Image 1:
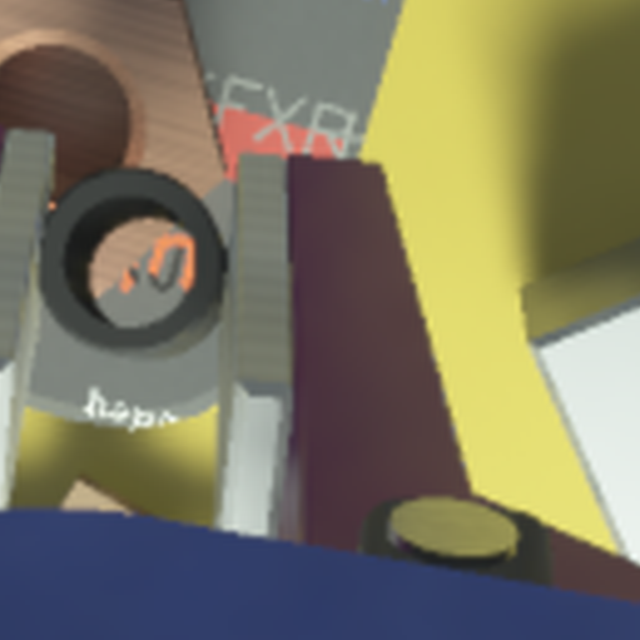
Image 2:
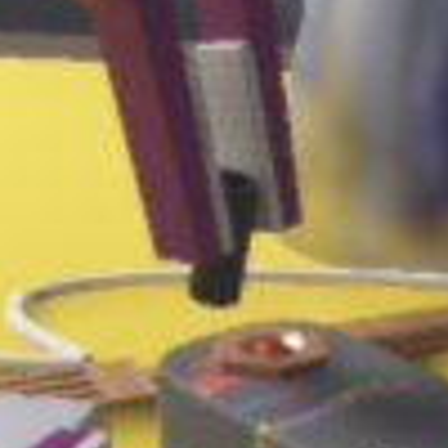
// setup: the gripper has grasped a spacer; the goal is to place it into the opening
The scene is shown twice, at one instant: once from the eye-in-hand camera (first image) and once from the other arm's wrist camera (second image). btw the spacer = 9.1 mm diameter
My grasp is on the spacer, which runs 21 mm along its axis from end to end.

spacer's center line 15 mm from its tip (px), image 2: (227, 215)
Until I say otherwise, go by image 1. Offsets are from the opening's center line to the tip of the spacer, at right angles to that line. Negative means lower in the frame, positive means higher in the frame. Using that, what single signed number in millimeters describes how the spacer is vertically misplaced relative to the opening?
-7 mm
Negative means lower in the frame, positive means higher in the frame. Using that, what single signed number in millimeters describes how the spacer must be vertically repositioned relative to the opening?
+7 mm
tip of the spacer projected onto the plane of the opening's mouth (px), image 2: (215, 347)
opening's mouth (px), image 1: (49, 126)
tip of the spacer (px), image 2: (214, 294)
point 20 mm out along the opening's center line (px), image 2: (269, 234)
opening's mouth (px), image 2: (270, 344)
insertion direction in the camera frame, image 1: [0.08, -0.11, 0.99]
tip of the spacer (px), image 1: (148, 277)
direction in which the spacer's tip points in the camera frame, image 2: [-0.26, 0.81, 0.53]
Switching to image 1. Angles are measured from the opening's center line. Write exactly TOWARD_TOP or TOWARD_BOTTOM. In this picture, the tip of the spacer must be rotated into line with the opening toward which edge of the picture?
TOWARD_TOP
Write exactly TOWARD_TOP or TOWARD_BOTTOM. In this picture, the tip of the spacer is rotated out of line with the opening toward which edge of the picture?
TOWARD_BOTTOM
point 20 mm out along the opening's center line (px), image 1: (3, 188)
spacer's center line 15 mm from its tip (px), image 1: (135, 266)
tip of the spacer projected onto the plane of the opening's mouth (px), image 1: (163, 242)
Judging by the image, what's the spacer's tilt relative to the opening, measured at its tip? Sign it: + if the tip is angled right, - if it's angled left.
-2°
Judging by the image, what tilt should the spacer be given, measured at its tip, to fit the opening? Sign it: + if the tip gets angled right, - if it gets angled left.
2°
